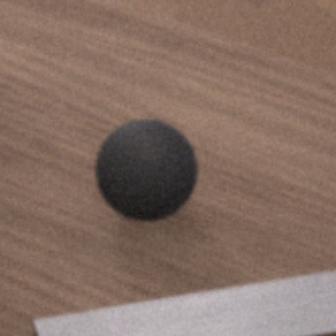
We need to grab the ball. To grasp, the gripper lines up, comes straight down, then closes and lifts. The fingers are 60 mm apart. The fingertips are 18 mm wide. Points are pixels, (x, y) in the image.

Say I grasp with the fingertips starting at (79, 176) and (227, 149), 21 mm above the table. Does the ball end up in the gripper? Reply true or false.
true
